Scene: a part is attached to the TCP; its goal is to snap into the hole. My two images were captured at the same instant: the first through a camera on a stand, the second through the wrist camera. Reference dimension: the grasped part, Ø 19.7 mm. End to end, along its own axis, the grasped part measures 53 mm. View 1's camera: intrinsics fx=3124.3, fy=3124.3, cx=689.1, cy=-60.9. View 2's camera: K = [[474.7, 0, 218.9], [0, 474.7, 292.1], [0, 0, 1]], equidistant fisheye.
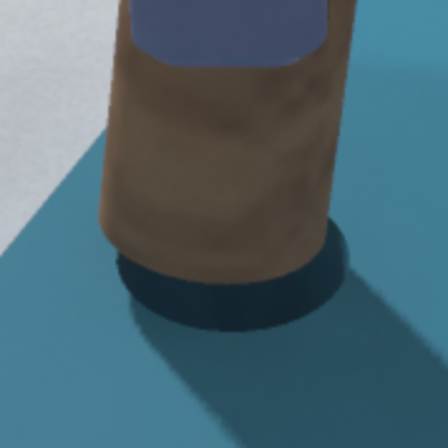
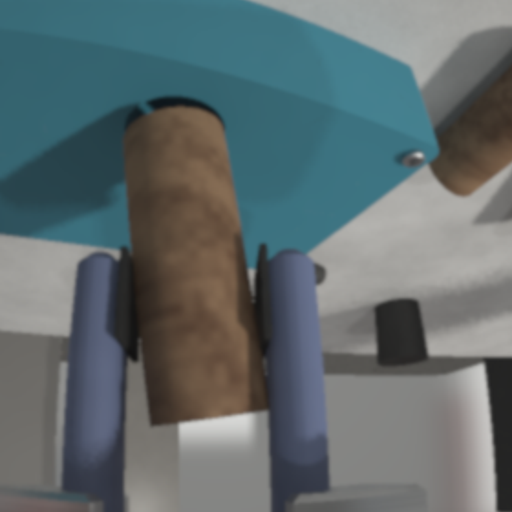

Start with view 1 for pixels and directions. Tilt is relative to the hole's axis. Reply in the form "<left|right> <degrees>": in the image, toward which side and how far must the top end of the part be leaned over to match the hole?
left 5
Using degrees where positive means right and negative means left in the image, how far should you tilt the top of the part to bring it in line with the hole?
-5°
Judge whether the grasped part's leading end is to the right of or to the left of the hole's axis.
Left
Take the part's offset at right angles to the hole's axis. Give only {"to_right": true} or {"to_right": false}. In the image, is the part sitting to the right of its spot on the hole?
{"to_right": false}
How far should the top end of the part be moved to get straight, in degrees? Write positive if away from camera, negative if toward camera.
-7°
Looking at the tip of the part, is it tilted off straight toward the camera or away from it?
Toward
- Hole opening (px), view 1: (233, 256)
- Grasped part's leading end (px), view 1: (212, 222)
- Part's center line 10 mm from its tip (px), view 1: (224, 122)
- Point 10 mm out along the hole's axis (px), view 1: (235, 165)
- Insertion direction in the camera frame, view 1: [-0.10, 0.83, 0.54]
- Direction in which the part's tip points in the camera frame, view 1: [-0.16, 0.89, 0.42]
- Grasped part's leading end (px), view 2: (173, 138)
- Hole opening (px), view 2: (174, 129)
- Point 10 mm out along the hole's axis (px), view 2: (172, 170)
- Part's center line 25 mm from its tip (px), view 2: (188, 257)
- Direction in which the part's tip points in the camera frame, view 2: [-0.14, -0.95, 0.26]
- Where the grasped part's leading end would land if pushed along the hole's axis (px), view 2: (174, 124)
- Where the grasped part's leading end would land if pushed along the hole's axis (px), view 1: (212, 255)
